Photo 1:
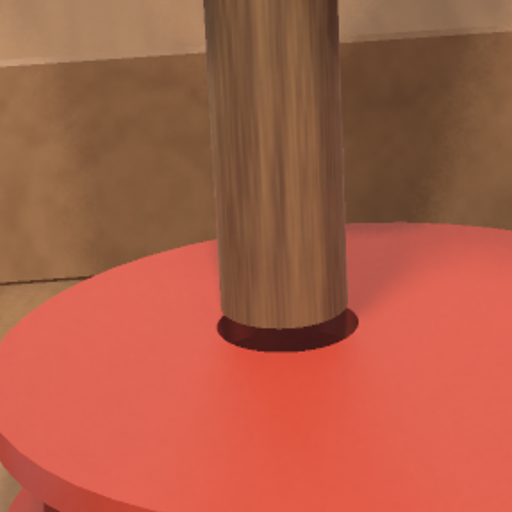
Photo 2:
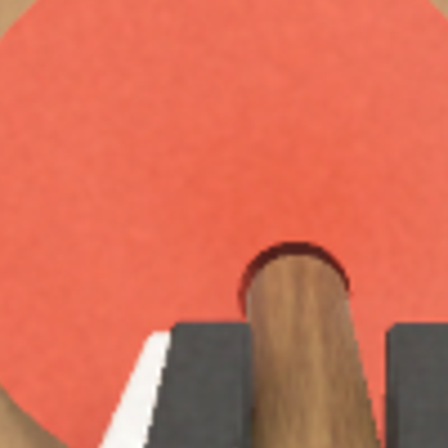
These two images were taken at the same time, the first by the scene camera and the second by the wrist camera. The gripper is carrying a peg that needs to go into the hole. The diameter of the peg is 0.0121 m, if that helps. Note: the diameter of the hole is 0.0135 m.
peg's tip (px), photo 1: [284, 303]
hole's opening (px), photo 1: [287, 324]
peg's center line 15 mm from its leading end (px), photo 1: [277, 152]
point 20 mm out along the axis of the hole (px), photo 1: [278, 121]
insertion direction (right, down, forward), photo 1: [0.04, 0.87, 0.50]
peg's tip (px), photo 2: [297, 303]
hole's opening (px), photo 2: [294, 294]
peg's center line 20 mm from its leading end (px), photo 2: [304, 365]
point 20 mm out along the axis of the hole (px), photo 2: [301, 354]
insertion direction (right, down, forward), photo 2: [-0.06, -0.33, 0.94]
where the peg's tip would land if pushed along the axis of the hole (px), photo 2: [296, 298]
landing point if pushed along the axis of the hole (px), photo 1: [285, 322]
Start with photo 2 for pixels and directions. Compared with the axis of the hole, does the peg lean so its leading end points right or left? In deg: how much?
0.1° right
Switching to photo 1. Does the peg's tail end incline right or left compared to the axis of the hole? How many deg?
0.1° right
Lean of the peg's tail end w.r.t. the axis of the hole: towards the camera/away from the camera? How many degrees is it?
0.1° away
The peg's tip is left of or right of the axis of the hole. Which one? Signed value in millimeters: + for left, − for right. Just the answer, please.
0
